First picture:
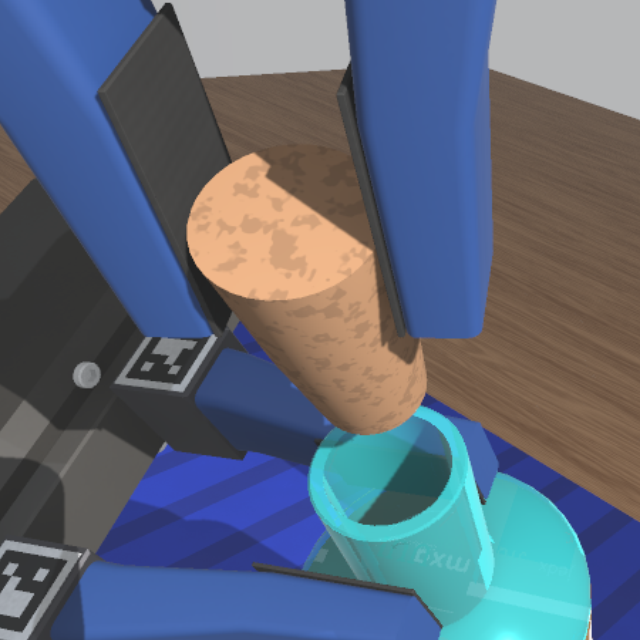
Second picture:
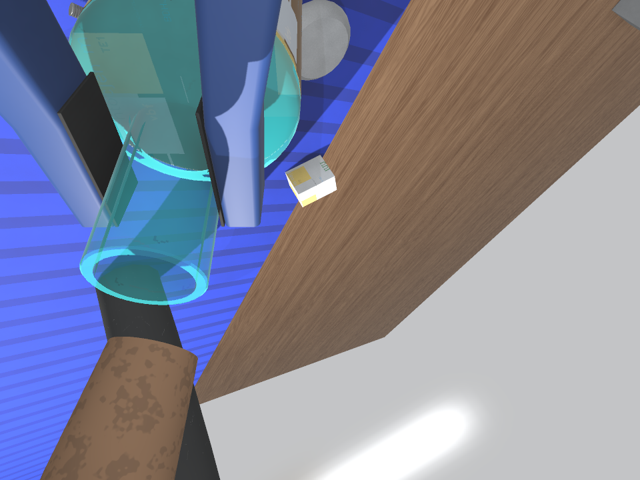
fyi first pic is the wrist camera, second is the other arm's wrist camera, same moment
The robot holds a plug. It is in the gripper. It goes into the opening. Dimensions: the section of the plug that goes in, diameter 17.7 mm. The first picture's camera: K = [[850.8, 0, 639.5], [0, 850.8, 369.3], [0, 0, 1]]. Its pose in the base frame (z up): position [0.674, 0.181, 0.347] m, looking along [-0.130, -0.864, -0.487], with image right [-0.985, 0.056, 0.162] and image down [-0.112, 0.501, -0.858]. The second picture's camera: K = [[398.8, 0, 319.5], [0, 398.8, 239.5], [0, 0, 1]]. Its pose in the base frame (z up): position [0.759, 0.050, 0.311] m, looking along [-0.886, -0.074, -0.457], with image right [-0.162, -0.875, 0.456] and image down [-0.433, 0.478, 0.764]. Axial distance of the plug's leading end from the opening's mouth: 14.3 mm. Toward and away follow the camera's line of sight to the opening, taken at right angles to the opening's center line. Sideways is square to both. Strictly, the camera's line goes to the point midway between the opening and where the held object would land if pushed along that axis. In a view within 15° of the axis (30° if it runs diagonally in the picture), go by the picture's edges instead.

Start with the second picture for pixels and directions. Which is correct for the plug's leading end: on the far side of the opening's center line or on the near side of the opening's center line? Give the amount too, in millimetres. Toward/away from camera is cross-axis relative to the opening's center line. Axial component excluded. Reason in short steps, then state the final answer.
The second picture: leading end at [154, 350], opening at [146, 280]
The first picture: leading end at [372, 384], opening at [388, 467]
Let g be the gap along the axis, d the offset away from the second picture's camera, and s the offset to the right in the second picture
s ≈ 4.0 mm
In the second picture it looks 11.4 mm out along the axis: 0.9 g + 0.44 d - 0.01 s = 11.4
In the first picture it looks 11.3 mm out along the axis: 0.52 g - 0.76 d + 0.38 s = 11.3
Solving: g = 14.2 mm, d = -3.1 mm
Answer: near side, 3.1 mm
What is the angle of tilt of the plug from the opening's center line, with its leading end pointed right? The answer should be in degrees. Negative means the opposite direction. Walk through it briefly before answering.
Leading end at [154, 350]
10 mm back along its center line: [133, 413]
If it were straight, that would be at [140, 413]
The difference has a component of 7.2 px left
At about 6.83 px/mm, that's 7.2 / 6.83 = 1.1 mm
Its rear end leans asin(1.1 / 10) = 6° that way, so its leading end points right
Answer: 6
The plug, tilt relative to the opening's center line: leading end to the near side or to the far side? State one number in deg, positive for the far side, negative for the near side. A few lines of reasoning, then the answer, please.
If it were straight, the plug would be seen about 72° from end-on
It's seen about 78° from end-on
Its rear end leans 78 - 72 = 6° to the far side, so its leading end points to the near side
Answer: -6
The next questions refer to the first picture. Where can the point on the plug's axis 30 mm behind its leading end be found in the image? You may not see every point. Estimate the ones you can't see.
[310, 262]
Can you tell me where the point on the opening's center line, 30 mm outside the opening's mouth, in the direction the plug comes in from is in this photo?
[336, 346]
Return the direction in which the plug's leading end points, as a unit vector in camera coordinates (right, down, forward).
[-0.06, 0.45, 0.89]
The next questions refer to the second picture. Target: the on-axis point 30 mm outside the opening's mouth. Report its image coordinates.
[101, 456]
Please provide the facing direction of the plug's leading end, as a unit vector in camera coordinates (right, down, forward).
[0.12, -0.85, 0.51]
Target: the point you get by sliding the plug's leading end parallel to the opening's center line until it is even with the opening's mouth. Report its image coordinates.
[170, 277]
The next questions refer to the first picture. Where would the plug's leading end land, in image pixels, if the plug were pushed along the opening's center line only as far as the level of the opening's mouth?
[392, 437]
